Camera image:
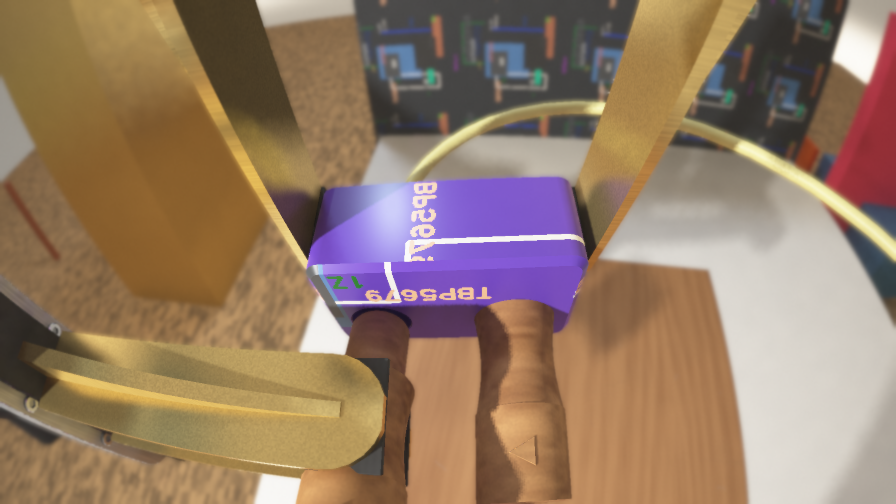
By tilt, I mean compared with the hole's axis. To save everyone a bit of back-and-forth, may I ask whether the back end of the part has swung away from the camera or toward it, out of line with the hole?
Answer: Toward

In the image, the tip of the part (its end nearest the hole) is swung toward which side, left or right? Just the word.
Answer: right

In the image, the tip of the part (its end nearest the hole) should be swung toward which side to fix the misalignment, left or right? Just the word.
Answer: left
